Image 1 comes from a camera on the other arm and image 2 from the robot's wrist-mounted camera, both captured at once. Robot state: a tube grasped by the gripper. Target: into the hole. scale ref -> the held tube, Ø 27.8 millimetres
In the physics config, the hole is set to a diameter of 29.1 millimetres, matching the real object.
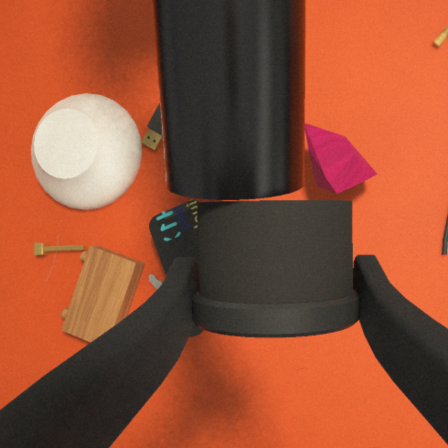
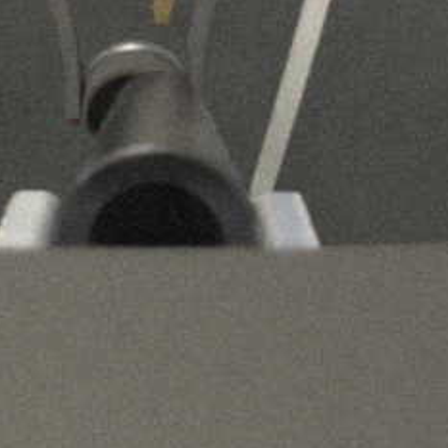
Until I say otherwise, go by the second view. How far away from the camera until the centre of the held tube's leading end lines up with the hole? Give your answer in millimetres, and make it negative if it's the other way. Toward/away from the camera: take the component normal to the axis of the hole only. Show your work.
The second view: tip at [159, 116], hole at [133, 119]
The first view: tip at [236, 183], hole at [274, 202]
Let g be the gap along the axis, d the offset away from the second view's camera, and s the offset to the right in the second view
s ≈ 7.7 mm
In the second view it looks -1.3 mm out along the axis: 0.39 g + 0.92 d - 0.04 s = -1.3
In the first view it looks 3.8 mm out along the axis: 1.0 g - 0.02 d = 3.8
Solving: g = 3.7 mm, d = -2.7 mm
Answer: 2.7
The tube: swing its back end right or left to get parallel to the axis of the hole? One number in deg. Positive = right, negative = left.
1
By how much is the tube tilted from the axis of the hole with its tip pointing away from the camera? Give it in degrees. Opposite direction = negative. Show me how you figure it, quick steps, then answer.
Tip at [159, 116]
50 mm back along its center line: [158, 144]
If it were straight, that would be at [159, 196]
The difference has a component of 49.0 px towards the camera
At about 3.75 px/mm, that's 49.0 / 3.75 = 13.1 mm
Its back end leans asin(13.1 / 50) = 15° that way, so its tip points away from the camera
Answer: 15
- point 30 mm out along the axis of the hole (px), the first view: [273, 54]
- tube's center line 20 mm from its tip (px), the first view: [232, 80]
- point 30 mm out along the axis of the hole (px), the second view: [130, 162]
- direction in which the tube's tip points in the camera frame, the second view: [-0.01, -0.13, 0.99]
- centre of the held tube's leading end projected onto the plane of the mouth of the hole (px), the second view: [159, 112]
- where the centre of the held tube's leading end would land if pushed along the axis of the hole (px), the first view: [236, 202]
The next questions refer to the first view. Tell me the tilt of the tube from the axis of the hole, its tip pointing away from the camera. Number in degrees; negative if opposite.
15
